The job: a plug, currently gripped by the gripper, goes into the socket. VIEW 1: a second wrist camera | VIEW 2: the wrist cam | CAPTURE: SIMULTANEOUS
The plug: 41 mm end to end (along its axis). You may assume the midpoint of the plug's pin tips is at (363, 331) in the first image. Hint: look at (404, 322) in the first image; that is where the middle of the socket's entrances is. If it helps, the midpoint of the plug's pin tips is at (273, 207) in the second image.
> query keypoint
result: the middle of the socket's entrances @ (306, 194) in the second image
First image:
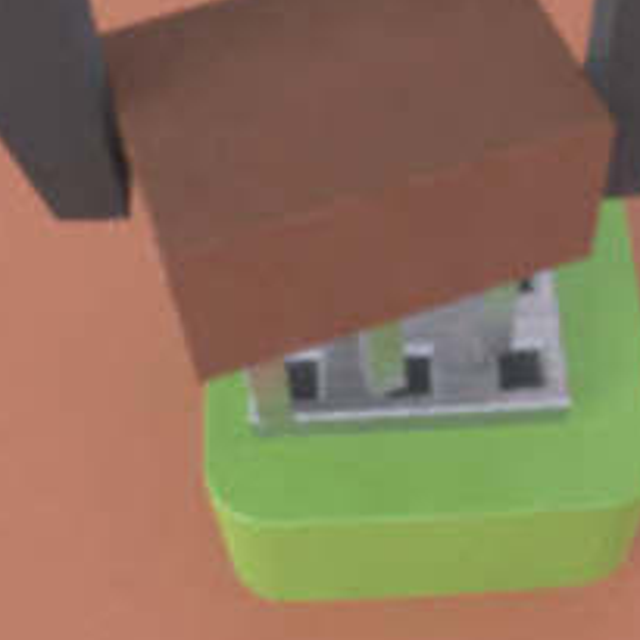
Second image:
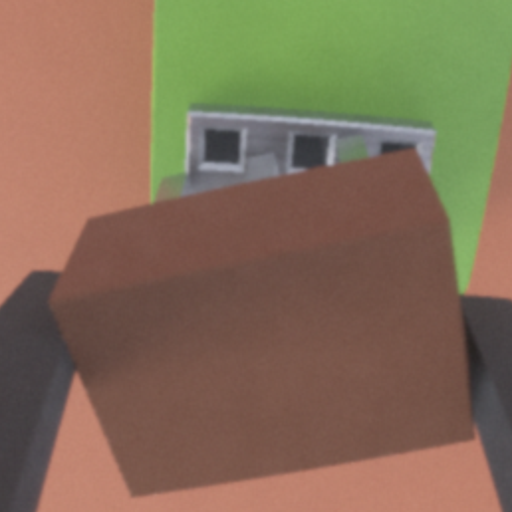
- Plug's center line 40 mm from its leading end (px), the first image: (343, 80)
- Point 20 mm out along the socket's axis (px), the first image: (404, 216)
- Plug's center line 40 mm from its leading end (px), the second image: (273, 371)
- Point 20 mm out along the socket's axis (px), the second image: (315, 261)
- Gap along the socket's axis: 1 mm
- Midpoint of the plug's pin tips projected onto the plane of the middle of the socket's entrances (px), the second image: (273, 203)
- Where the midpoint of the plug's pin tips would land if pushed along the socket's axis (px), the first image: (364, 337)

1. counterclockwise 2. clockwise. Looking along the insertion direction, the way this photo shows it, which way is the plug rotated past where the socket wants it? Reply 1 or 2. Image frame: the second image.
1

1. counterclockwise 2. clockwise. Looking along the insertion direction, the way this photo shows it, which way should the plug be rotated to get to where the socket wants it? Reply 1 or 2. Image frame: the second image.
2

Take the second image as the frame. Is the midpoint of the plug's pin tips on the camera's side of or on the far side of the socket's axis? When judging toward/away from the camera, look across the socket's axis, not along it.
Far side

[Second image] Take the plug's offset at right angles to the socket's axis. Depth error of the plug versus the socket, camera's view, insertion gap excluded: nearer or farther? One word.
farther

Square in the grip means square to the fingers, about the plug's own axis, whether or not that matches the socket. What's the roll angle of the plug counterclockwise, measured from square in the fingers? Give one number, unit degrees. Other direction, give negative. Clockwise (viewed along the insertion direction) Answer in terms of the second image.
+17

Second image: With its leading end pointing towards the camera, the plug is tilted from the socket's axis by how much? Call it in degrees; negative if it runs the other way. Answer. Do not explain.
-1

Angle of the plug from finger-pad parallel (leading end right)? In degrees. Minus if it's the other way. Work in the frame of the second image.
+1
